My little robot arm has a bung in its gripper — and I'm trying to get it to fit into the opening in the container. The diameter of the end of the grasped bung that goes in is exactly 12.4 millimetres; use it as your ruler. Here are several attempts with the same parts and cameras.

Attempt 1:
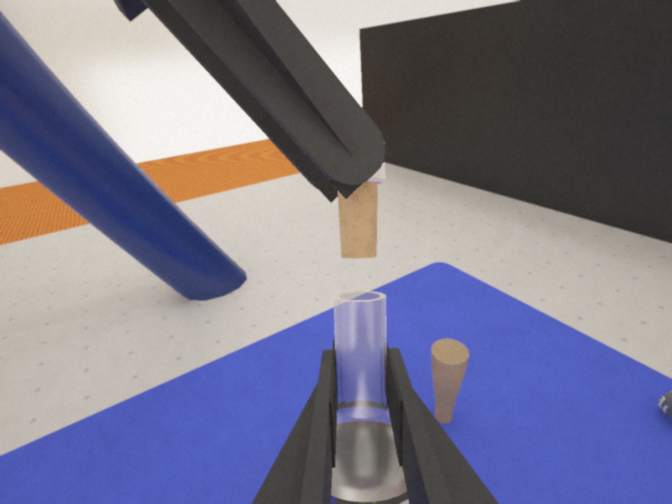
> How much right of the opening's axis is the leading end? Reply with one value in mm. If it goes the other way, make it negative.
0.0
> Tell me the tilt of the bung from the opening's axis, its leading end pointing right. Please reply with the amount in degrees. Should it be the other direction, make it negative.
0
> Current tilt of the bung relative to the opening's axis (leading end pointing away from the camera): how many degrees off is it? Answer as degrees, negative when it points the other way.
0
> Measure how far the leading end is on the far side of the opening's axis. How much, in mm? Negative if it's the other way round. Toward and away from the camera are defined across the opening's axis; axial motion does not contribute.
0.0

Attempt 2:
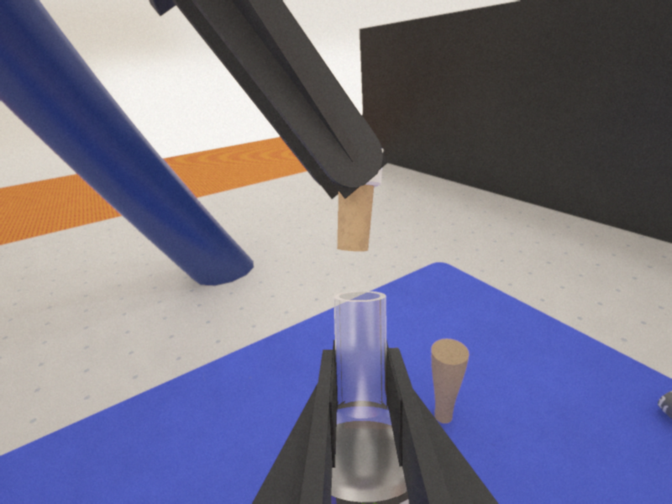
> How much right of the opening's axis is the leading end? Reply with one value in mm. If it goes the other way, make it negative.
-2.1
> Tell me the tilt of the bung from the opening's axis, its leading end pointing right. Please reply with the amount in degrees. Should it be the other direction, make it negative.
-5
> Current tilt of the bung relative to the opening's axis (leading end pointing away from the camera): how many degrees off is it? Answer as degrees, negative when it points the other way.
2
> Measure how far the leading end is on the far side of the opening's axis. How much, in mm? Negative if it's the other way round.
15.5

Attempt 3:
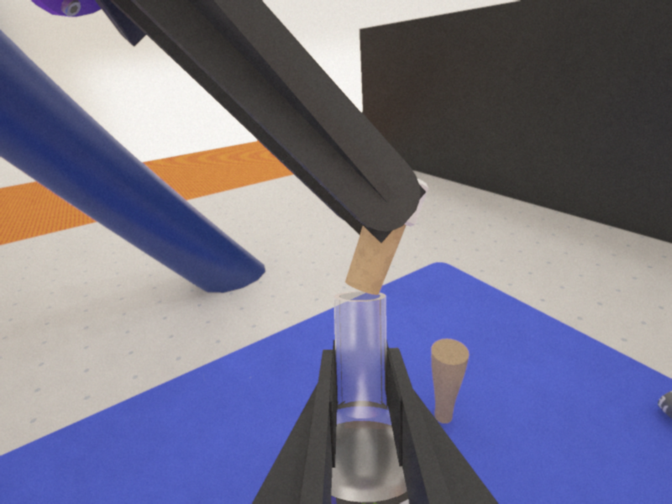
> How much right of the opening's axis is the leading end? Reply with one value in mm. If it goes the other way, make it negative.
0.7
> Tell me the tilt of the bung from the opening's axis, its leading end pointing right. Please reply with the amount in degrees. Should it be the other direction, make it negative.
-21
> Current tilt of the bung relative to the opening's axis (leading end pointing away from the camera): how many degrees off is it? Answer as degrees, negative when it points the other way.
1
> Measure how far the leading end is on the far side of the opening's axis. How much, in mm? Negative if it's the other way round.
-2.1

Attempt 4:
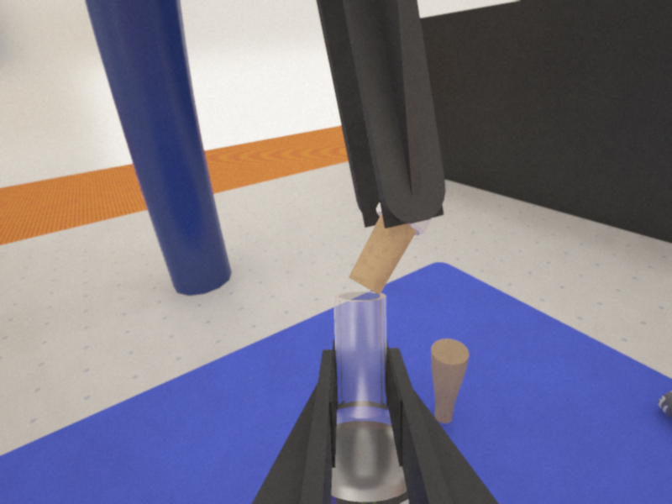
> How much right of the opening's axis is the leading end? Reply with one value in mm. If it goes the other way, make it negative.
1.4
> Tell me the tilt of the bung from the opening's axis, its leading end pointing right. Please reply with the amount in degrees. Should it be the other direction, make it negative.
-30
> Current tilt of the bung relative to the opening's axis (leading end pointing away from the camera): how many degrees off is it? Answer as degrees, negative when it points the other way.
-11
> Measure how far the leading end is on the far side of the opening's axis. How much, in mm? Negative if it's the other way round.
-0.7

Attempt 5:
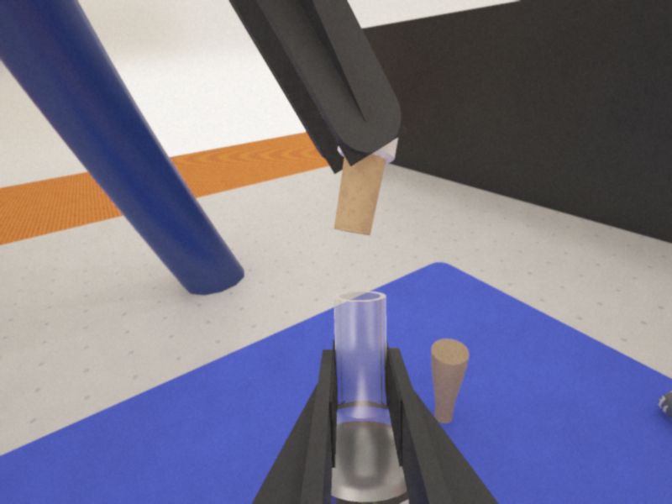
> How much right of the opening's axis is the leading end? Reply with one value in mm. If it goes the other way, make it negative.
-2.0
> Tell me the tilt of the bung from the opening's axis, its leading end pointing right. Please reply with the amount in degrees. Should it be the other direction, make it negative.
-11
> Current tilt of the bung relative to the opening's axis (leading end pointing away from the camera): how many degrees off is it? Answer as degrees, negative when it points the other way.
-3
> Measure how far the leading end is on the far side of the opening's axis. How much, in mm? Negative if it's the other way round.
-3.9
